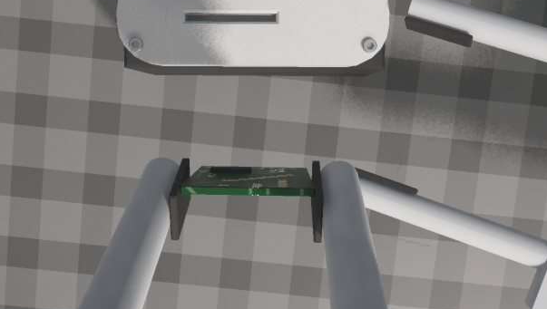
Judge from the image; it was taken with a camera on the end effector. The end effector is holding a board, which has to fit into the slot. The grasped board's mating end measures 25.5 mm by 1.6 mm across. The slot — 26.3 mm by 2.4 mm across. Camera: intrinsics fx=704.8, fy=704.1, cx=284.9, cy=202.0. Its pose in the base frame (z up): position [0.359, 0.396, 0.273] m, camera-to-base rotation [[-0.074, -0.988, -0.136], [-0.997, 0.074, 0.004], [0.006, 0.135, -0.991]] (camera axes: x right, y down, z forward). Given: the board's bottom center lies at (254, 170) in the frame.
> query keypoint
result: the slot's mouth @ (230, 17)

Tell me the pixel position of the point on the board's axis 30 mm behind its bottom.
(249, 185)

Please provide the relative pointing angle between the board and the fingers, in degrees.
17°

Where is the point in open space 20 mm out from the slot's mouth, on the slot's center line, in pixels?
(225, 7)

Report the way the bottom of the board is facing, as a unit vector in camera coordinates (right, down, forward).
[-0.01, -0.15, 0.99]

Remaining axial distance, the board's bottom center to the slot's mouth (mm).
Can't tell exactly when looking along the axis: roughly 23 to 45 mm. A look from the side would help.

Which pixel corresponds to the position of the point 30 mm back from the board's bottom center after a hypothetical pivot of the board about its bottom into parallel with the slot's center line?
(248, 183)

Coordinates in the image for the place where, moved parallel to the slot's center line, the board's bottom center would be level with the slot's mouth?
(258, 158)

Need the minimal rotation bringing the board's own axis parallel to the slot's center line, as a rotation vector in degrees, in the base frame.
[0, 1, 0]

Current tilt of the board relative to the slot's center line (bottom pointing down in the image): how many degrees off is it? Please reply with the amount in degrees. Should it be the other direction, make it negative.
-1

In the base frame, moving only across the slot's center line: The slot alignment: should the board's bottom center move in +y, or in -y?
+y

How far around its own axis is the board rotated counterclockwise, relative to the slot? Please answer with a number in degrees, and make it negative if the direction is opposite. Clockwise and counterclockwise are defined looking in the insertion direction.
-1

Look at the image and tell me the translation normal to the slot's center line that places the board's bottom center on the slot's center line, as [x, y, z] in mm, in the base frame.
[41.4, 4.9, 0.0]

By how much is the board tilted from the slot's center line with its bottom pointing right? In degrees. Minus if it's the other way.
0

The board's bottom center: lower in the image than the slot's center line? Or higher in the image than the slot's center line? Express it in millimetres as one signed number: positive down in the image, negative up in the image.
40.9

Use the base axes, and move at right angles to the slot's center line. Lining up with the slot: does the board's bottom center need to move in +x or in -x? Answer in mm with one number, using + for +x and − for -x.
41.4
